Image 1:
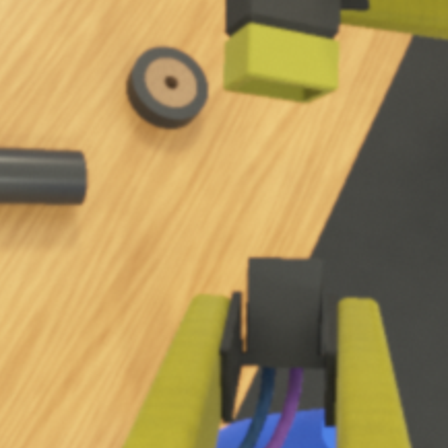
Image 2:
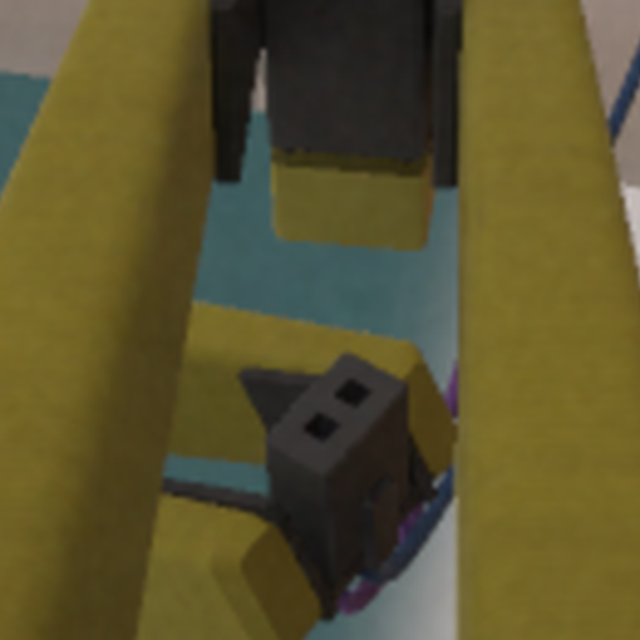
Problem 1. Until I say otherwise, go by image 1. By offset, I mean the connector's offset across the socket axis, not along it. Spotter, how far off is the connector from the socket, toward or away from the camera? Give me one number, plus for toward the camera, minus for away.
+2 mm
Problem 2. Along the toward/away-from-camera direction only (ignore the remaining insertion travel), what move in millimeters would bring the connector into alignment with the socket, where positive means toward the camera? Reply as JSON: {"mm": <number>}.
{"mm": -2}
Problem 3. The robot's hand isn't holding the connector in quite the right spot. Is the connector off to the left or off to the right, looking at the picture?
It's off to the right.
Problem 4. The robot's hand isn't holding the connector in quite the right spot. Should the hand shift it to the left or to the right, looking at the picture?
It should shift it to the left.
